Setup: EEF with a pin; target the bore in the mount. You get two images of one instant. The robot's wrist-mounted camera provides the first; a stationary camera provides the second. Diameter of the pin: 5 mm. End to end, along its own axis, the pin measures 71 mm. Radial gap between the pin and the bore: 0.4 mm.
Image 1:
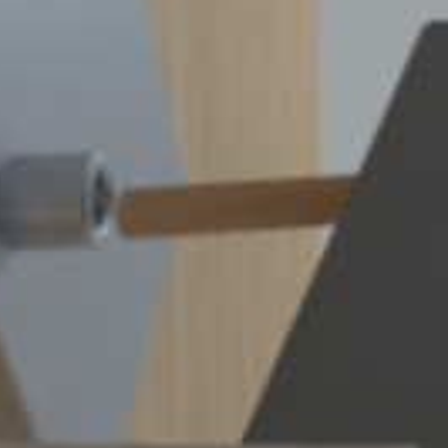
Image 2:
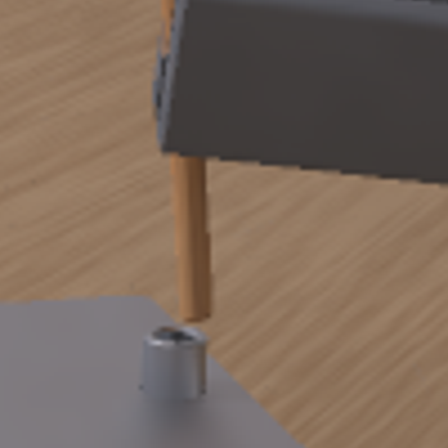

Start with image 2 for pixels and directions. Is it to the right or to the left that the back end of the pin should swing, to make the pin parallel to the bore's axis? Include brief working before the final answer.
Tip at (196, 319)
20 mm back along its center line: (189, 183)
If it were straight, that would be at (205, 183)
The difference has a component of 15.9 px to the left
At about 6.97 px/mm, that's 15.9 / 6.97 = 2.3 mm
Its back end leans asin(2.3 / 20) = 7° that way, so its tip points to the right
Answer: right
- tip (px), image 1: (118, 214)
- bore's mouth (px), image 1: (102, 200)
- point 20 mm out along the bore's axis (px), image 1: (313, 195)
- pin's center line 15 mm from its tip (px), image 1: (282, 203)
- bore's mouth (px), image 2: (175, 334)
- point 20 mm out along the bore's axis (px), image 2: (184, 198)
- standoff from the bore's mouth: 2.3 mm
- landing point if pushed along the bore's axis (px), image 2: (195, 334)
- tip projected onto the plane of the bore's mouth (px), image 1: (93, 215)
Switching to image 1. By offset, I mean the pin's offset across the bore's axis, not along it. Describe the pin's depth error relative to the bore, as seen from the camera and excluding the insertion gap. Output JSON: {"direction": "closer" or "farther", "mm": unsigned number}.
{"direction": "closer", "mm": 2.5}
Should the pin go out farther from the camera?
Yes
